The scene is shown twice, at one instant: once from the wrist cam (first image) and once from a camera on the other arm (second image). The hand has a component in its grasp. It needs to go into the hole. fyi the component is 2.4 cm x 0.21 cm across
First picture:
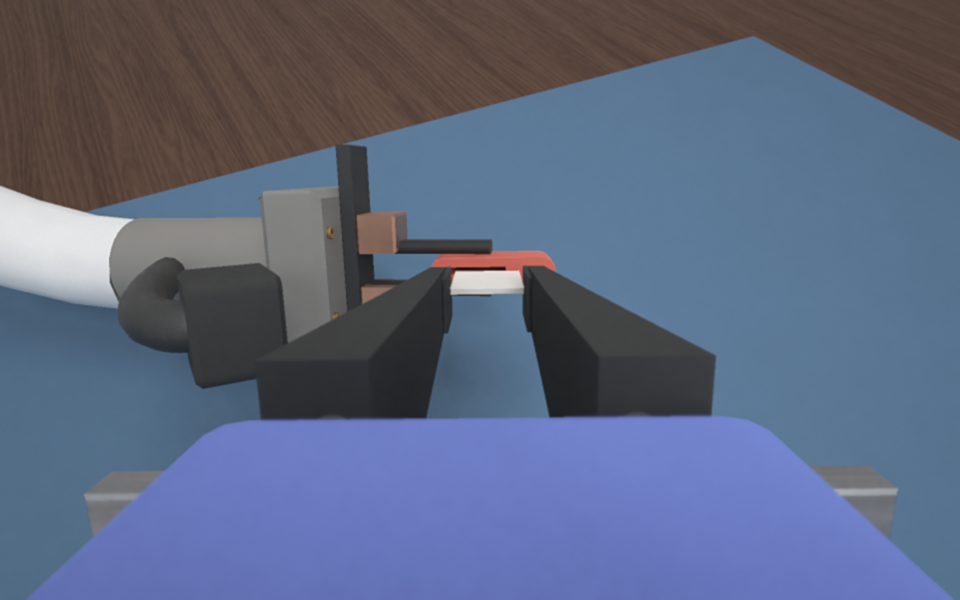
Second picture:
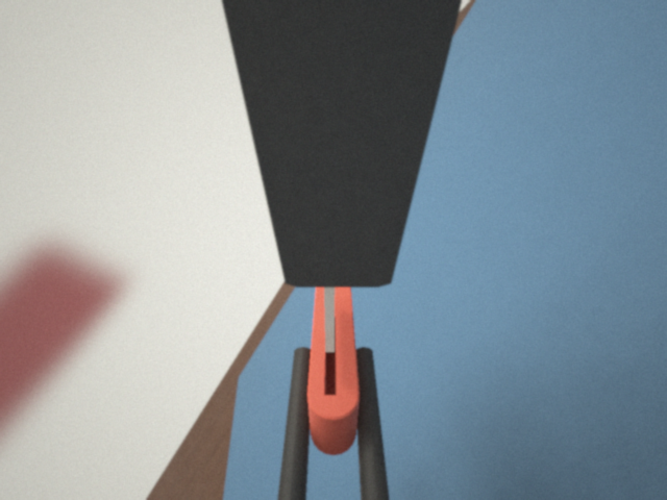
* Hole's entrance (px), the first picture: [474, 270]
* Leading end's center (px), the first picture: [487, 273]
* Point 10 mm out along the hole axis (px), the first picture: [474, 275]
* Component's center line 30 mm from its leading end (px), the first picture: [487, 290]
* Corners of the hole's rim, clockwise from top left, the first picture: [443, 267], [506, 266], [506, 273], [443, 274]
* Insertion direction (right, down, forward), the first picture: [0.02, -0.22, 0.98]
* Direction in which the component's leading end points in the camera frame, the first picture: [0.02, -0.22, 0.98]
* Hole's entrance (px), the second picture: [330, 350]
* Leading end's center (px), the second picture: [330, 314]
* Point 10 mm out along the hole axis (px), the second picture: [330, 323]
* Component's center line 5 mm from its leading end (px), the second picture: [330, 300]
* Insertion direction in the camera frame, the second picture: [0.00, 0.85, 0.53]
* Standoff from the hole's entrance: 0.0080 m
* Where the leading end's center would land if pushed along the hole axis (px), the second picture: [330, 336]
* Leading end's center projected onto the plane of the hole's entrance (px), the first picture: [487, 270]
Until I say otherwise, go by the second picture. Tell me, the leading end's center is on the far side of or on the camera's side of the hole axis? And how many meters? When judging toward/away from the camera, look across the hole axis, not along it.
Far side, 0.0049 m
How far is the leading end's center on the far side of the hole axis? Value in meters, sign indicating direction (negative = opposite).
0.0049
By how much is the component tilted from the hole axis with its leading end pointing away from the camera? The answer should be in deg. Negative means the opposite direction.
0
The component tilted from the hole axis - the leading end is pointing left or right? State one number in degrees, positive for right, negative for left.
0
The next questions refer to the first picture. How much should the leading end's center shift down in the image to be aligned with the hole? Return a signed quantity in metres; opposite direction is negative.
0.0001
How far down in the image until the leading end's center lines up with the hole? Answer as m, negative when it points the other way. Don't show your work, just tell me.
0.0001
